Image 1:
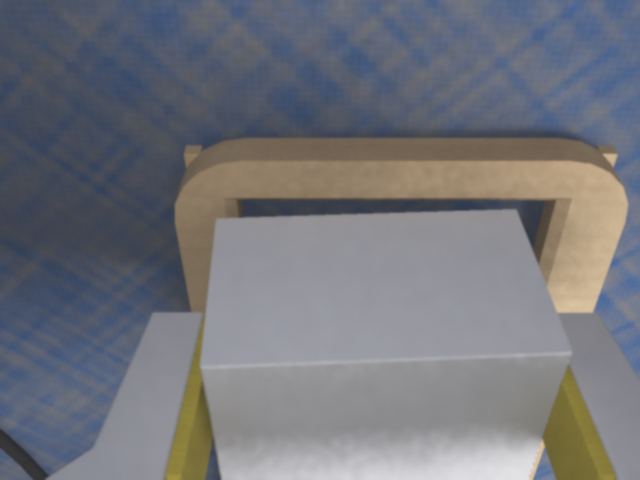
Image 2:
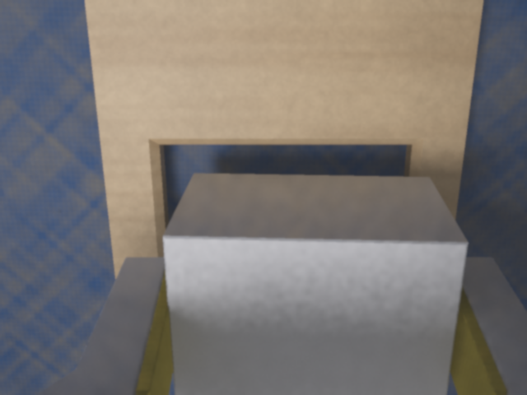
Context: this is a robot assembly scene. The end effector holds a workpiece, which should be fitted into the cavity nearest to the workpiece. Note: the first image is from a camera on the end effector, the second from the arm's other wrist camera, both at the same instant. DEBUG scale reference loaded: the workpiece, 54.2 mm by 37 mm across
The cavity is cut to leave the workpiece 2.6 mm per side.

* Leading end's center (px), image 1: [363, 285]
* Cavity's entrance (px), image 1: [390, 287]
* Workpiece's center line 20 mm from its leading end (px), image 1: [373, 365]
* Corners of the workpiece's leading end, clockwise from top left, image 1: [216, 217], [515, 208], [486, 342], [234, 351]
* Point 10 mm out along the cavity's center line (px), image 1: [394, 324]
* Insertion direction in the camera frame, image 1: [0.00, -0.66, 0.75]
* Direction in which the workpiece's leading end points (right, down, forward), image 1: [-0.05, -0.65, 0.76]
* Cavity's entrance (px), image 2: [285, 229]
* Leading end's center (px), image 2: [308, 246]
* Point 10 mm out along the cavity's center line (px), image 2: [286, 248]
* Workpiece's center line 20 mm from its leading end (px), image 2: [309, 289]
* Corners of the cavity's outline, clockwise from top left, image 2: [157, 146], [414, 146], [399, 303], [169, 303]
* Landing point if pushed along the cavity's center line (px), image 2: [307, 241]
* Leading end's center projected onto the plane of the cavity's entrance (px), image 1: [363, 276]

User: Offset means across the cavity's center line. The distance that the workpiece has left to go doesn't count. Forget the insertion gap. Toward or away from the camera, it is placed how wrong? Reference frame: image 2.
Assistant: Too far away from the camera

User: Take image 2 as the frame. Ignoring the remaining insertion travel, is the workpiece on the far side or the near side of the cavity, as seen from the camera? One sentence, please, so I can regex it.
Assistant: It is on the far side.

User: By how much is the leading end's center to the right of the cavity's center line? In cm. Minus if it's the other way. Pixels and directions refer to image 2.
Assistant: 0.53

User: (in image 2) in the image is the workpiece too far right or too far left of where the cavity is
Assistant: too far right
